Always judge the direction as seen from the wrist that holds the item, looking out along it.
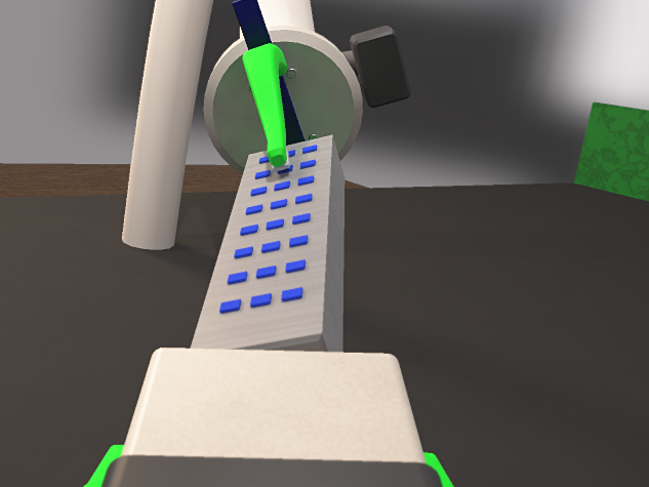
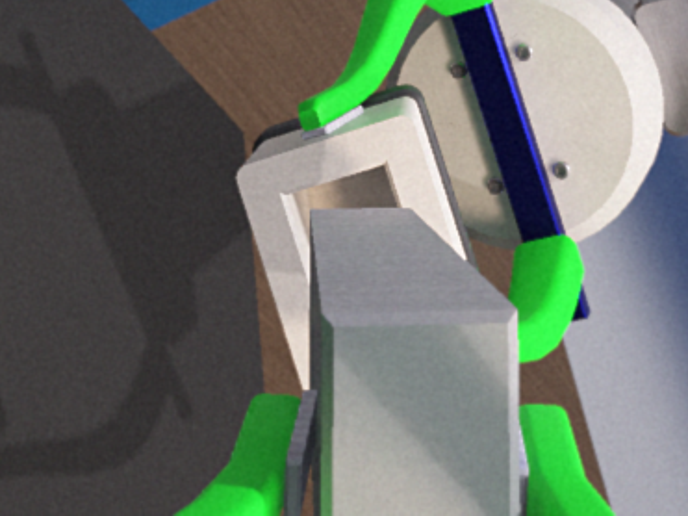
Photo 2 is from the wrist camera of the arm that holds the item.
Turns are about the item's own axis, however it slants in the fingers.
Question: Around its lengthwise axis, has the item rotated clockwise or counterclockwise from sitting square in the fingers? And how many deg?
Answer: 2.7° counterclockwise
